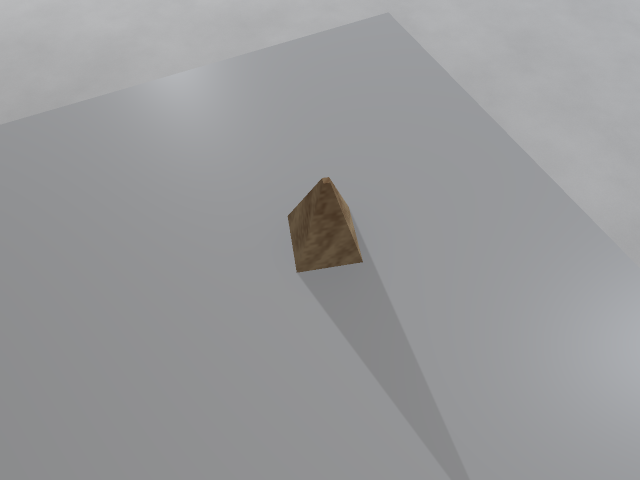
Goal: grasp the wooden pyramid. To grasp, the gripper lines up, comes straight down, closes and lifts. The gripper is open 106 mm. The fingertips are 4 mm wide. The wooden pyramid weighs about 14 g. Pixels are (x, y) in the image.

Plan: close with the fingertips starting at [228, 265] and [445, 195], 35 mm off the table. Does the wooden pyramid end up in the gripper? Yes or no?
No
